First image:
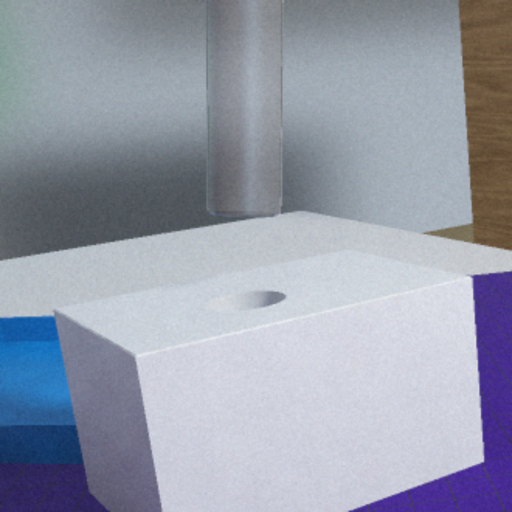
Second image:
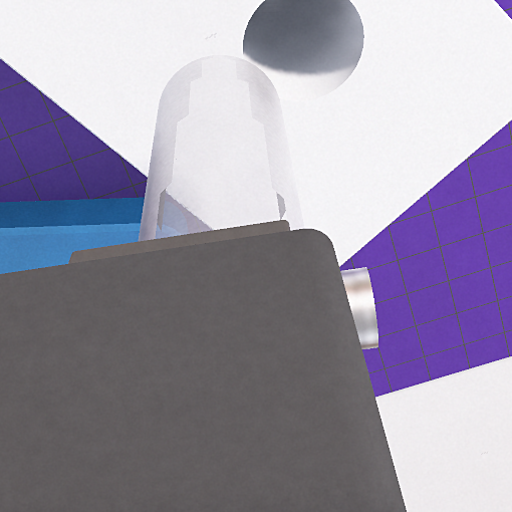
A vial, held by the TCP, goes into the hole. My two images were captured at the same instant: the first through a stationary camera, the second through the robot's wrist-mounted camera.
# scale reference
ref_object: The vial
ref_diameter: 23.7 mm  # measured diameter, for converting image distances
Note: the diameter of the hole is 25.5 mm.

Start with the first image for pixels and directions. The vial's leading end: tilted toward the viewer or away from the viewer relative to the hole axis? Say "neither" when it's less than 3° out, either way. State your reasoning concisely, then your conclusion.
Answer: If it were straight, the vial would be seen about 82° from end-on
It's seen about 84° from end-on
Its back end leans 84 - 82 = 2° away from the viewer, so its leading end points toward the viewer
Final answer: neither
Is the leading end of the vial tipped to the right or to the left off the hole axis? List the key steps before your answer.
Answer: Leading end at (244, 214)
50 mm back along its center line: (244, 54)
If it were straight, that would be at (223, 54)
The difference has a component of 21.7 px to the right
At about 3.24 px/mm, that's 21.7 / 3.24 = 6.7 mm
Its back end leans asin(6.7 / 50) = 8° that way, so its leading end points to the left
Final answer: left
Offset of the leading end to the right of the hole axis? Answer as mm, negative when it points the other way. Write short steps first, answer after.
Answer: Leading end at (244, 214), hole at (245, 300)
Gap along the axis ≈ 24.2 mm
Pushed straight in, it lands at (254, 286)
Its miss has a component of 10.4 px to the right
Scale that way ≈ 3.13 px/mm
Offset = 10.4 / 3.13 = 3.3 mm
Final answer: 3.3
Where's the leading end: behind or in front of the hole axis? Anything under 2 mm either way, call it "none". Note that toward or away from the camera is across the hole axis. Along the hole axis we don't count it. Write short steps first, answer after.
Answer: The first image: leading end at (244, 214), hole at (245, 300)
The second image: leading end at (219, 115), hole at (303, 44)
Let g be the gap along the axis, d the offset away from the first image's camera, and s the offset to the right in the first image
s ≈ 3.3 mm
In the first image it looks 28.0 mm out along the axis: 0.98 g + 0.22 d = 28.0
In the second image it looks -19.7 mm across the axis (right is positive): -1.0 d + 0.05 s = -19.7
Solving: g = 24.1 mm, d = 19.9 mm
Final answer: behind
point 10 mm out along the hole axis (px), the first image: (241, 269)
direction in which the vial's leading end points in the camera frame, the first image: [-0.05, 0.97, 0.25]
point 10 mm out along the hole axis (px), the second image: (311, 61)
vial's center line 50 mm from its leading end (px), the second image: (221, 218)
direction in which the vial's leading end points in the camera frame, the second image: [0.03, -0.47, 0.88]
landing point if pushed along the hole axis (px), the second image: (209, 67)
